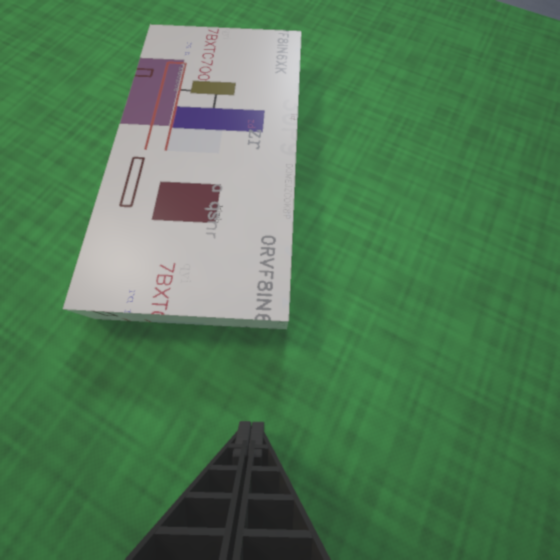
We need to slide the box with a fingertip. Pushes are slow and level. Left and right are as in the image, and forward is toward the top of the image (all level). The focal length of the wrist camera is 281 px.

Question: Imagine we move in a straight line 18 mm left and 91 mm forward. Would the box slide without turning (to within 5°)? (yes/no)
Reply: yes

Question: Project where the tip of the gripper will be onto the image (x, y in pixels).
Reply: (222, 233)

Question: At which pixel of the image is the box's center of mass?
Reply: (210, 158)
